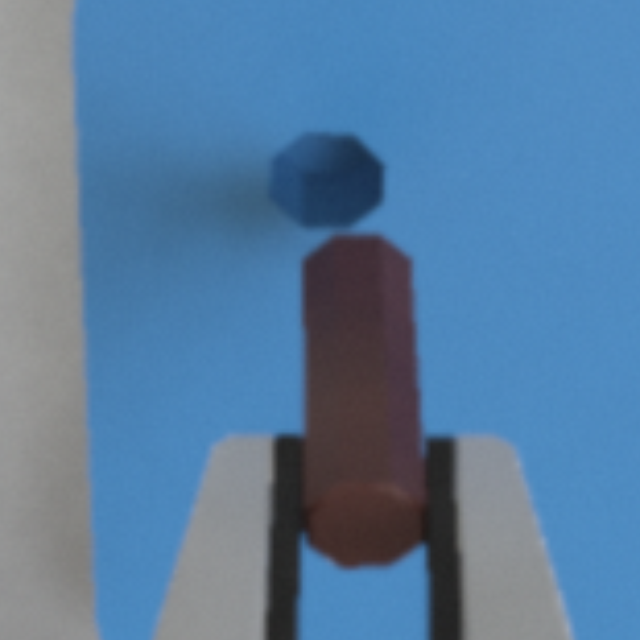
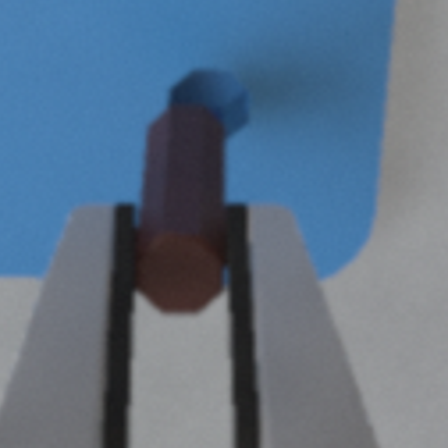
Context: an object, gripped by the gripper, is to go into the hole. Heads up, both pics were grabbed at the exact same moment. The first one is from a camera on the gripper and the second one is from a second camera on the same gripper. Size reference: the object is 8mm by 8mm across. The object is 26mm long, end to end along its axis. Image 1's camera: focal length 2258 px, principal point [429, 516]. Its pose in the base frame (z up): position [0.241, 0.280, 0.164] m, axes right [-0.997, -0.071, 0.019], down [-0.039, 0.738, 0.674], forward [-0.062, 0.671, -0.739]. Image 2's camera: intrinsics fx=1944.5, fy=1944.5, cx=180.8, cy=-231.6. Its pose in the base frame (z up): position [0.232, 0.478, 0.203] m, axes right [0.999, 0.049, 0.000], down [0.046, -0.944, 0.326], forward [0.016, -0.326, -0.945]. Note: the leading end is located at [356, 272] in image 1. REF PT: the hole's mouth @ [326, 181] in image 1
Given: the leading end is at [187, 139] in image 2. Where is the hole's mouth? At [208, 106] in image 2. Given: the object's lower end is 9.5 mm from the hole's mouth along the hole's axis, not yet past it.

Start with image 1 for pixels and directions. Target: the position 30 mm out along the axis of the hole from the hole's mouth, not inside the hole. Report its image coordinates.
[320, 437]

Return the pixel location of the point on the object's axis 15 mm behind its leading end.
[361, 411]

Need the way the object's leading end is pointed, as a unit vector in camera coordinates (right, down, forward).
[-0.04, -0.71, 0.70]

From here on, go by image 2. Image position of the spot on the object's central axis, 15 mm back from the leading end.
[183, 212]

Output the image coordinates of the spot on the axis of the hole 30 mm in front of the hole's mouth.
[213, 267]

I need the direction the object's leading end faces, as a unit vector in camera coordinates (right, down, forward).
[0.03, -0.28, 0.96]

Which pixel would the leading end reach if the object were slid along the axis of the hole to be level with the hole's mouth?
[186, 93]

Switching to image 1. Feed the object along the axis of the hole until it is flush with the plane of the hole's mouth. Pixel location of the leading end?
[357, 198]

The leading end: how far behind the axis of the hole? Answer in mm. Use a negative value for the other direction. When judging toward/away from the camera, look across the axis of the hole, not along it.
+1.5

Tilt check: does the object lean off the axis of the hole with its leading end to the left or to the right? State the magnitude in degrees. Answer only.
1.6 deg left

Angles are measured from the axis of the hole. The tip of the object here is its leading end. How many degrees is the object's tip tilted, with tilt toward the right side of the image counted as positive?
-1.6°

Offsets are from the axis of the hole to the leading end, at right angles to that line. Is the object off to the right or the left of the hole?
It's off to the right.

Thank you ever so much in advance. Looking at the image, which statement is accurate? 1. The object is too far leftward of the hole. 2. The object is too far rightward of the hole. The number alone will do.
2

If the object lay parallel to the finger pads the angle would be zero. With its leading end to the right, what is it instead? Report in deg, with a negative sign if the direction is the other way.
-1.5

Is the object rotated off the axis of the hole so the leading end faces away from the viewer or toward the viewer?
toward
